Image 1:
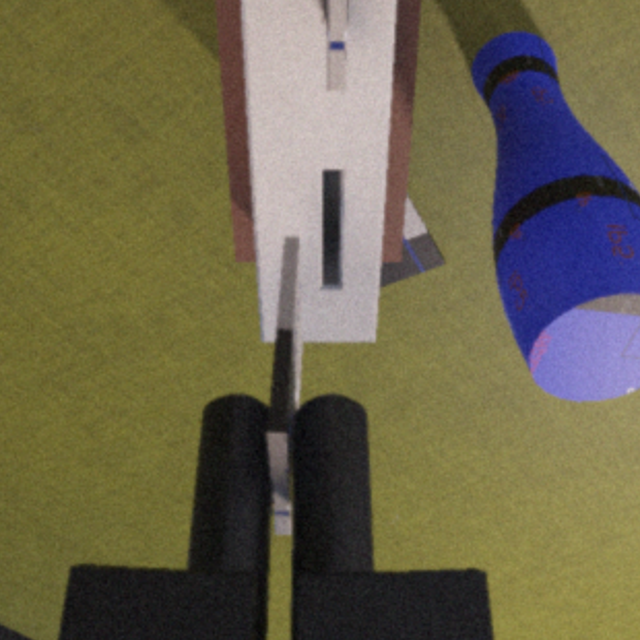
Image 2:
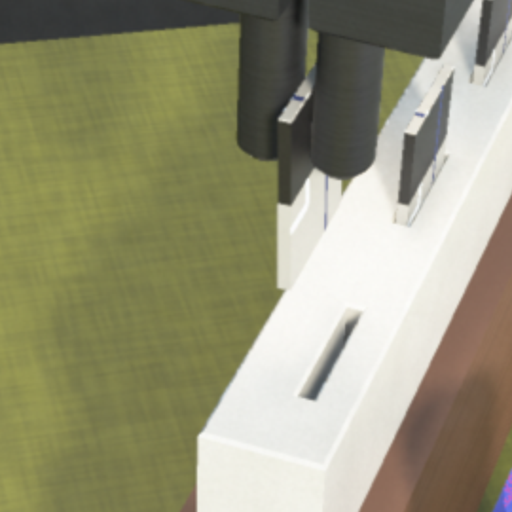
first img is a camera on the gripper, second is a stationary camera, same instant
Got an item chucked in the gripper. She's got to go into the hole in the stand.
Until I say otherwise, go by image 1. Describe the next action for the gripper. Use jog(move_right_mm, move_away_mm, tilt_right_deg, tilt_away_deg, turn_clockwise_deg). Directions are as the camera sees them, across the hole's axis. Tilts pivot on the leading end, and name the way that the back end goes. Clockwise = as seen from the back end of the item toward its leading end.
jog(5.7, 3.1, 2, -2, 0)

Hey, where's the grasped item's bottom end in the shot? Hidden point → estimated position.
[293, 296]

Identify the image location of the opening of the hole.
[331, 232]

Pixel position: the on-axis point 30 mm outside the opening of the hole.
[333, 376]

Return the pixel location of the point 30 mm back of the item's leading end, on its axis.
[281, 475]

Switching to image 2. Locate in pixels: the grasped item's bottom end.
[310, 245]

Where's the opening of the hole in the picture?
[331, 350]

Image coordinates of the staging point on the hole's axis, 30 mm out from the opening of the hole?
[342, 202]

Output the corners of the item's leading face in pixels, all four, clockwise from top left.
[328, 202], [340, 205], [290, 291], [278, 288]

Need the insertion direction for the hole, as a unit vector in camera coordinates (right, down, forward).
[-0.10, 0.77, 0.63]

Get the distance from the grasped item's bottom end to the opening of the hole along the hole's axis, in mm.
17.7 mm

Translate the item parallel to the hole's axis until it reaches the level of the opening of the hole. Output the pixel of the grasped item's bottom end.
[305, 330]

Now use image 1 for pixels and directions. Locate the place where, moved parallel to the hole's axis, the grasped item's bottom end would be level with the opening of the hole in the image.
[296, 217]

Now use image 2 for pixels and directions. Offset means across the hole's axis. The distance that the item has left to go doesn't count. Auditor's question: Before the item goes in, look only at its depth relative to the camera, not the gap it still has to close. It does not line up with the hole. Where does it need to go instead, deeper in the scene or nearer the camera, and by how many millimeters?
Nearer the camera, 4.6 mm

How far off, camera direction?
4.6 mm too far from the camera.
